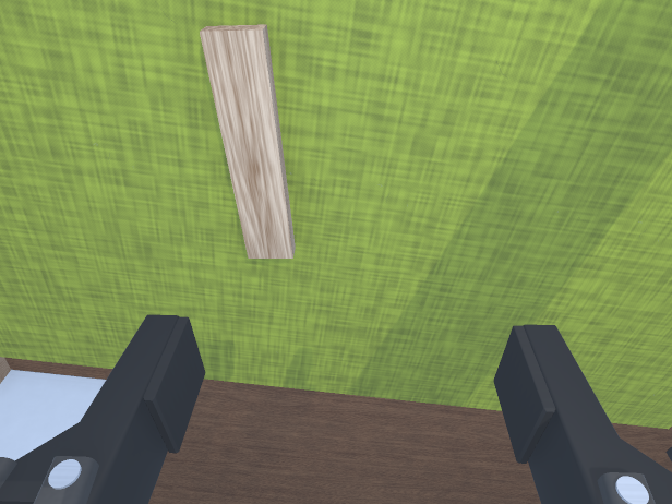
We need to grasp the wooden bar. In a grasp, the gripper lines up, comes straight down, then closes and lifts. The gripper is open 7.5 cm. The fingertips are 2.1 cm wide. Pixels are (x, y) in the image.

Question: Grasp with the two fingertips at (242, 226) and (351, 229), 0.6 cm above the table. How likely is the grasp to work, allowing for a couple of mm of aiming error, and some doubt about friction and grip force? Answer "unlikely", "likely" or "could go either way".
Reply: could go either way
